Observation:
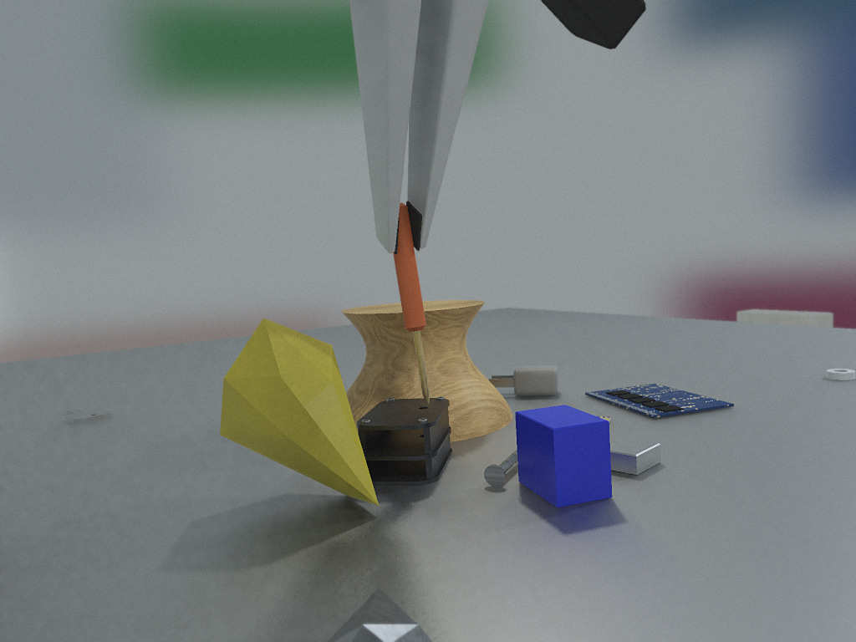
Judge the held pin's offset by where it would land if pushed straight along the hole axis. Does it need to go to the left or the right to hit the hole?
left
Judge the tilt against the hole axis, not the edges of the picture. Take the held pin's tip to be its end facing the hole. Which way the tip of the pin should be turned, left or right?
It should be turned to the left.
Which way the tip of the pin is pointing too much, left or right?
It points too much to the right.
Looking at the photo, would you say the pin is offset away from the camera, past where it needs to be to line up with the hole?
No
